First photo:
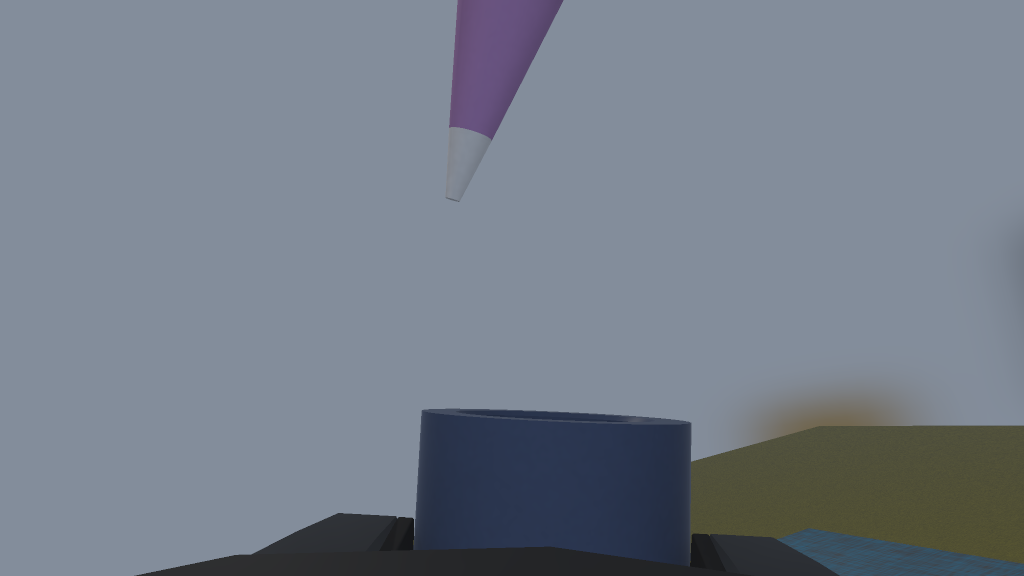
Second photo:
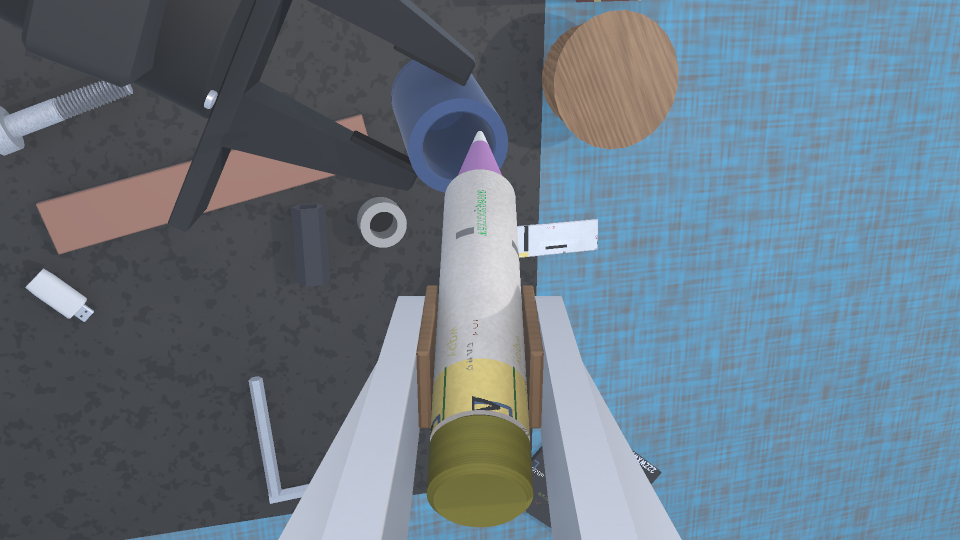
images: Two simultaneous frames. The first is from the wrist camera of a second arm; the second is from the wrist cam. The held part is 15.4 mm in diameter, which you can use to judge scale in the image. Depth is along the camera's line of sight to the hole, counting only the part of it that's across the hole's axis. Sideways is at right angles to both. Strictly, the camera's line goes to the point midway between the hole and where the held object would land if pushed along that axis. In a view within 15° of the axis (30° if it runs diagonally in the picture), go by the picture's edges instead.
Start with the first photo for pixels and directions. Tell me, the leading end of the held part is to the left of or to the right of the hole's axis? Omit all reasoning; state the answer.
left

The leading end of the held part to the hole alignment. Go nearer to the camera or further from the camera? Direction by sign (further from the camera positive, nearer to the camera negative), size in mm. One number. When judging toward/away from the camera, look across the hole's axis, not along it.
4

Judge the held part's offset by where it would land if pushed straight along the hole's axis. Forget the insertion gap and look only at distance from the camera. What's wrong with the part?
Too close to the camera.

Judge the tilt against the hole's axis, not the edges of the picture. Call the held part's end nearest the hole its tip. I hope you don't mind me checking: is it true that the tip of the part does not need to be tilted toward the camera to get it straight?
No

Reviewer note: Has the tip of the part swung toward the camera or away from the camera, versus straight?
The tip has swung 7° away from the camera.

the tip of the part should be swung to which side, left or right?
right

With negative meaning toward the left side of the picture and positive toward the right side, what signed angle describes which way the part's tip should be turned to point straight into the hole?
+13°
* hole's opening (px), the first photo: [554, 415]
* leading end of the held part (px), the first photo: [452, 199]
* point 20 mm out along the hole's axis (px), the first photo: [561, 229]
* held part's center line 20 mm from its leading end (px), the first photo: [503, 15]
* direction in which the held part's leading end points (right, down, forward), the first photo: [-0.26, 0.96, -0.01]
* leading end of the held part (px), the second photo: [480, 133]
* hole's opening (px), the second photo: [458, 147]
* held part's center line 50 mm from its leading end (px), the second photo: [480, 263]
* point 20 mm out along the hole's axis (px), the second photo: [473, 176]
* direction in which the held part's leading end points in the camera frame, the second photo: [0.00, -0.64, 0.77]
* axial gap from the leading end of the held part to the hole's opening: 22 mm
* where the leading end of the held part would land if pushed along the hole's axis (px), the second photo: [463, 104]
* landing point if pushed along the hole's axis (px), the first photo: [440, 412]
